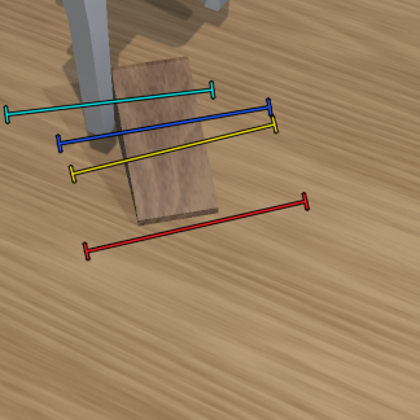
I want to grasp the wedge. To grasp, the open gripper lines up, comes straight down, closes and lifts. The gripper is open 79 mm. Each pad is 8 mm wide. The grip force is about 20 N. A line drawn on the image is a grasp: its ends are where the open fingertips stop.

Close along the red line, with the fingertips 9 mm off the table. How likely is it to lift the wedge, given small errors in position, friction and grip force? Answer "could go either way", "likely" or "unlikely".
unlikely
